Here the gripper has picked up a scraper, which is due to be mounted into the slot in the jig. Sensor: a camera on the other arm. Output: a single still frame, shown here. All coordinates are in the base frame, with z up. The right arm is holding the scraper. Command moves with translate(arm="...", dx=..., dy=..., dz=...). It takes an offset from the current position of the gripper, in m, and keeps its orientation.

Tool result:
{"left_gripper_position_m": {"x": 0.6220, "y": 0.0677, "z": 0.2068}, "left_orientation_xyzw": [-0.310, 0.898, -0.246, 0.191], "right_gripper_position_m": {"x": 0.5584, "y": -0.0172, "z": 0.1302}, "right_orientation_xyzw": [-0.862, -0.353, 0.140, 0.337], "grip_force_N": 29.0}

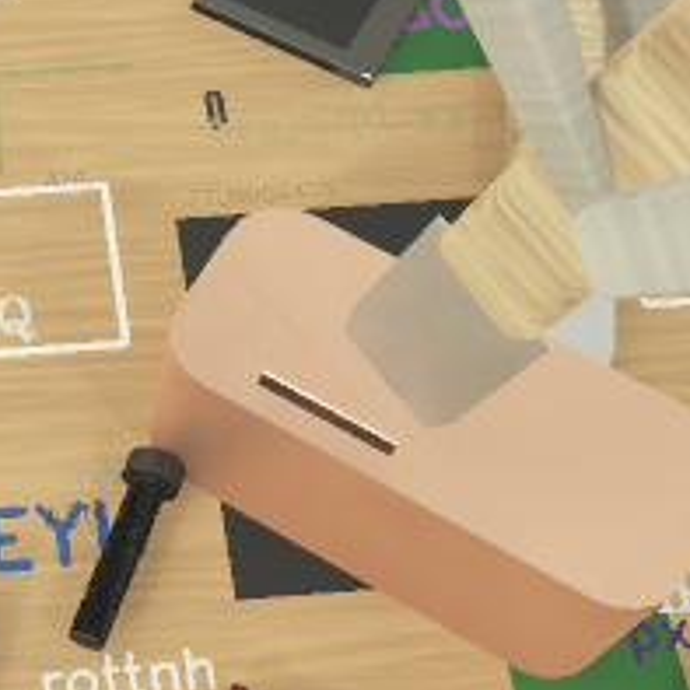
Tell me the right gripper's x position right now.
0.5584
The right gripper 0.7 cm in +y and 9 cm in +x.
translate(arm="right", dx=0.0900, dy=0.0070, dz=0.0000)
